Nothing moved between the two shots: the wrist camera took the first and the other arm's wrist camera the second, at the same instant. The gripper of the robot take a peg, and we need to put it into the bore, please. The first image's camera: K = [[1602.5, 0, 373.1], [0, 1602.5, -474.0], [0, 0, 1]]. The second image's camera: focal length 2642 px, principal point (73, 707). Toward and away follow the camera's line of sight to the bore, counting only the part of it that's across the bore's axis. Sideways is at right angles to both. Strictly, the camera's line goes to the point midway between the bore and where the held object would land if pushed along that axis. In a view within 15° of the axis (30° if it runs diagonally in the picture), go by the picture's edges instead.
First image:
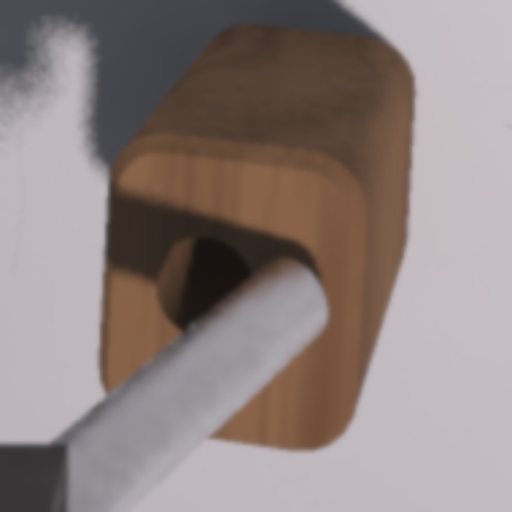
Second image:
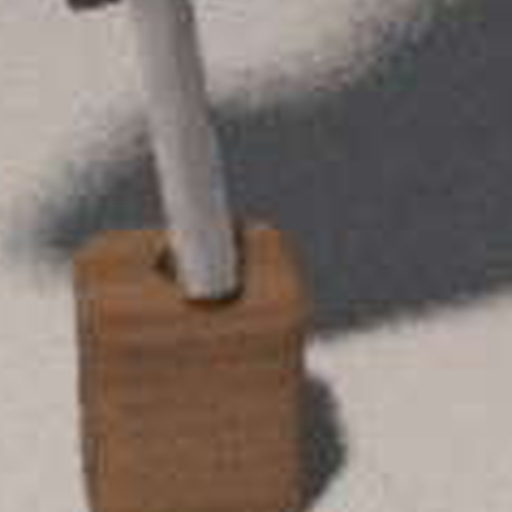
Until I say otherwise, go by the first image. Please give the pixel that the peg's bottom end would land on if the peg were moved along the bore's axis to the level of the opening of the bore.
(300, 287)
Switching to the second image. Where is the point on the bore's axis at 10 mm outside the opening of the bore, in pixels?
(191, 189)
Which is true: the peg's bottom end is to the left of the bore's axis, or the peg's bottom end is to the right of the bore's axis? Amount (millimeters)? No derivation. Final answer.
2 mm right
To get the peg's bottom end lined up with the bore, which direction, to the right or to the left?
Left
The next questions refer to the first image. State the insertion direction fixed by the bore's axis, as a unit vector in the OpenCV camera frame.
[0.16, -0.01, 0.99]
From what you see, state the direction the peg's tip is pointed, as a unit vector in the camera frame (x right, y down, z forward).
[0.54, -0.10, 0.84]
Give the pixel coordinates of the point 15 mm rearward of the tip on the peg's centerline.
(185, 393)
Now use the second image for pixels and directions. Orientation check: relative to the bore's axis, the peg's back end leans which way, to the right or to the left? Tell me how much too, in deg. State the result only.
10.0° left
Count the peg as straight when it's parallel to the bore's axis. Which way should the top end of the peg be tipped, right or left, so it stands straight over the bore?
It should be tipped right.
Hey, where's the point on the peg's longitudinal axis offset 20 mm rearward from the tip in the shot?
(180, 119)
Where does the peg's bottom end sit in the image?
(211, 293)
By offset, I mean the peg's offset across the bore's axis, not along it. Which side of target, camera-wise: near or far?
Near.
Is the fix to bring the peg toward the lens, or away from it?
Away from the lens, 8 mm.
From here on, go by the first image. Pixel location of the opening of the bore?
(205, 288)
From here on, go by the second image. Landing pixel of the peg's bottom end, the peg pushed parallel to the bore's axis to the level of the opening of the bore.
(211, 302)
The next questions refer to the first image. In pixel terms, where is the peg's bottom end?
(297, 294)
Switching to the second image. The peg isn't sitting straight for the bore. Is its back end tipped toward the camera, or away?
Away
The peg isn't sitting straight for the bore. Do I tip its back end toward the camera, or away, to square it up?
Toward
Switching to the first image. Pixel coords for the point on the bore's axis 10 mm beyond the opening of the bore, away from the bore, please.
(172, 347)
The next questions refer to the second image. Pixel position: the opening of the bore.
(191, 263)
